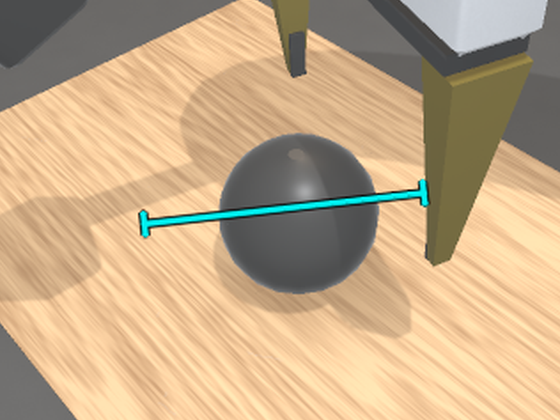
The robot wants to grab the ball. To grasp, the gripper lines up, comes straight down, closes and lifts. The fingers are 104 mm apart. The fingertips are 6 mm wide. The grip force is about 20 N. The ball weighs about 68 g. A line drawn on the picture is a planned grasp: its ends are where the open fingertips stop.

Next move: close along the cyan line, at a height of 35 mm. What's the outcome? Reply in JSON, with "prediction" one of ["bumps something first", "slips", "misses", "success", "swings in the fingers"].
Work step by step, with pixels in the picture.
Open fingertips: [144, 223] and [423, 193]
Way in: clear.
The fingers overlap it by 25 mm from their tips.
Width at the pads: 58 mm
Once gripped, the pads press on it about 10° from head-on.
Weight: about 68 g
Center of mass: [299, 213], 2 mm horizontally from the middle of where it's gripped
The pads can hold that.
Answer: {"prediction": "success"}
